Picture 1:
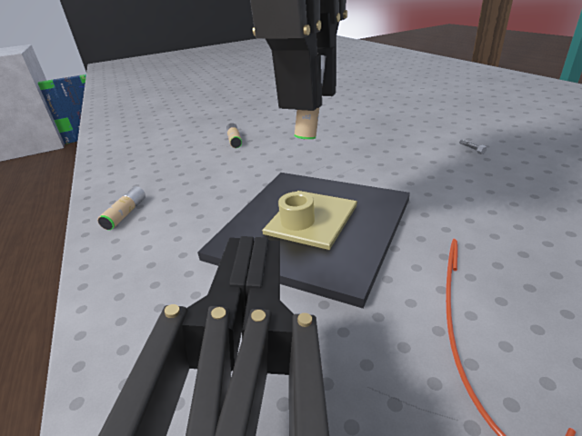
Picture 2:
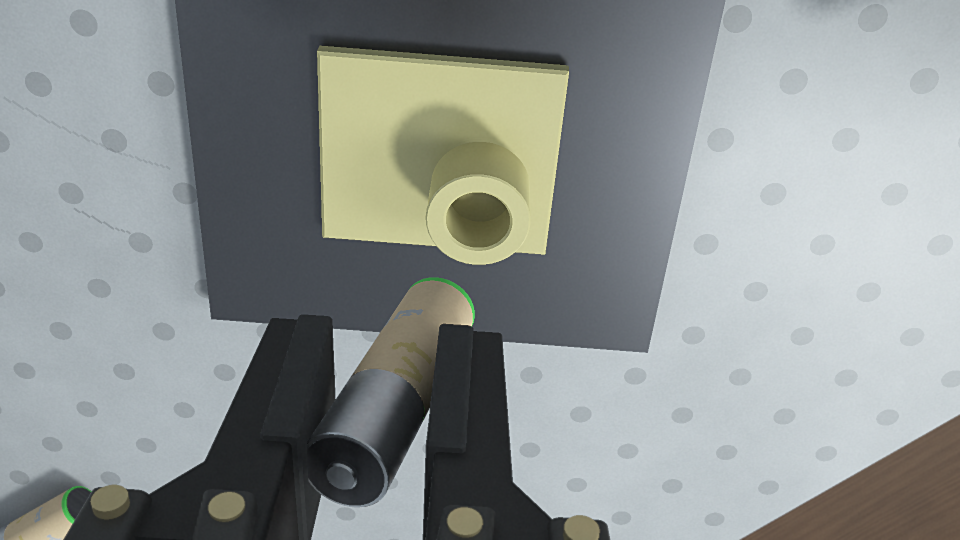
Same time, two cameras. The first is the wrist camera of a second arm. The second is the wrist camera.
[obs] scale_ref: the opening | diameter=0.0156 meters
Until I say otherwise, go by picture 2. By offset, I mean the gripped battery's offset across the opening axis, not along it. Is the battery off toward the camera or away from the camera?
toward the camera

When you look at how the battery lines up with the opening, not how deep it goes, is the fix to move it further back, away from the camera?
Yes

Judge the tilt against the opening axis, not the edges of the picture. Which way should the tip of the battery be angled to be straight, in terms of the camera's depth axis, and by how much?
Toward the camera, 4°

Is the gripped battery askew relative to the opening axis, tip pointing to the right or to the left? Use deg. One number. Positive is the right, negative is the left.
13
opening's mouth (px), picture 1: (296, 200)
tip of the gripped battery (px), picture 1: (305, 137)
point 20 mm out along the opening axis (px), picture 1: (294, 175)
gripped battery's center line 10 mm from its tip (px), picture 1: (306, 121)
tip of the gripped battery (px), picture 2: (440, 308)
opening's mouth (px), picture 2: (477, 221)
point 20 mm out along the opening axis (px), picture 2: (474, 267)
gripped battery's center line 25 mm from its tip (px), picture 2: (398, 379)
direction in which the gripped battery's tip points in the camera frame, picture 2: [0.26, -0.46, 0.85]
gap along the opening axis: 46.1 mm
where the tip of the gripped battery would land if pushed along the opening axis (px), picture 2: (453, 193)
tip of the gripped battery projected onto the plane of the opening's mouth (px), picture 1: (308, 197)

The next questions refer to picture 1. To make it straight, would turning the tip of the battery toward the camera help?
No
